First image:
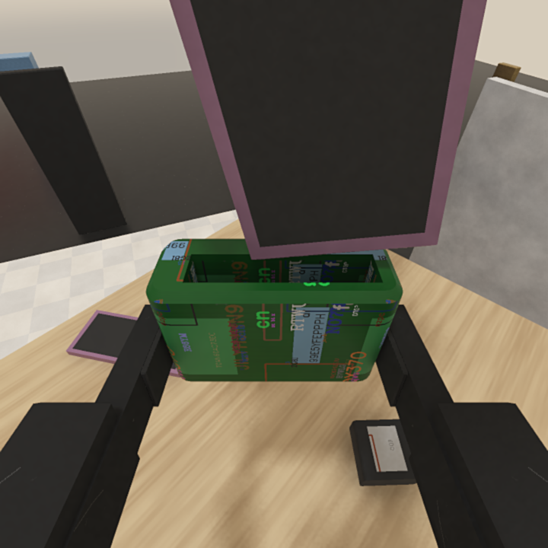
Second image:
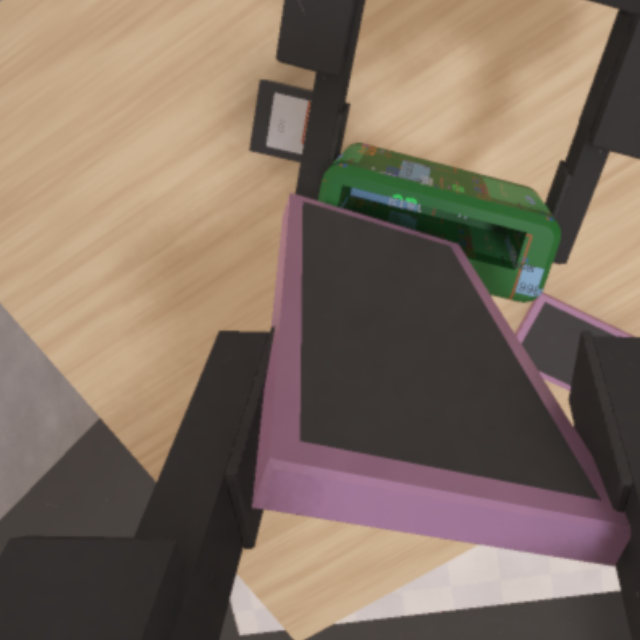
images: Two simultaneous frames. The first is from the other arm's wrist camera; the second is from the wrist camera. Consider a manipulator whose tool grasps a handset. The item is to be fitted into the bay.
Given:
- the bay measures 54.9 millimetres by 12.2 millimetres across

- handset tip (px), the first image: (338, 246)
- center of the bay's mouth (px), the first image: (282, 267)
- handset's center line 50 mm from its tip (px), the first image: (323, 26)
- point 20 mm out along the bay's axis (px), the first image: (283, 206)
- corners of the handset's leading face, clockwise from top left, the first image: (257, 247), (427, 232), (433, 245), (254, 259)
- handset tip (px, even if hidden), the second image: (373, 230)
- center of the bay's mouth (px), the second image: (430, 228)
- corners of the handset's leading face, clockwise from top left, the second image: (291, 195), (454, 244), (447, 262), (285, 214)
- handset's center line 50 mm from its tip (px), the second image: (395, 303)
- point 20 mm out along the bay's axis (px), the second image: (429, 249)
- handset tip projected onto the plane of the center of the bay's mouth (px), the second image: (374, 225)
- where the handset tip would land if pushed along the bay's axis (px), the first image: (335, 260)
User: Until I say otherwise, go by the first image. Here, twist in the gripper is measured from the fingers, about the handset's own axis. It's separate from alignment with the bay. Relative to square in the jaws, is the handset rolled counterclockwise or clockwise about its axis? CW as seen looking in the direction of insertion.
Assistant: clockwise
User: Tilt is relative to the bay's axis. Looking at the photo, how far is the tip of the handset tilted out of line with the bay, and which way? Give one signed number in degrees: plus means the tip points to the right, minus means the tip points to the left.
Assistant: 11°
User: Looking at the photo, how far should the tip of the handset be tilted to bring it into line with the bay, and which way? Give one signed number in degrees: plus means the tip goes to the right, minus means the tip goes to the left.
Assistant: -11°
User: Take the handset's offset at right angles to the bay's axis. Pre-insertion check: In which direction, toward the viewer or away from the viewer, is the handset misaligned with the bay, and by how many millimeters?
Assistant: Away from the viewer, 5.5 mm
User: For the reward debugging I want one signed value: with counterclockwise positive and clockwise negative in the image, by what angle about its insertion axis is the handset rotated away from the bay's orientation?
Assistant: -6°
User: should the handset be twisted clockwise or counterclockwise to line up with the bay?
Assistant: counterclockwise
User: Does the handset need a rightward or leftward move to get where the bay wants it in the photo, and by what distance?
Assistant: Leftward, 15.2 mm
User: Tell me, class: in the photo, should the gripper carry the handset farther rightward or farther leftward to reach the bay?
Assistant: It should carry it farther leftward.
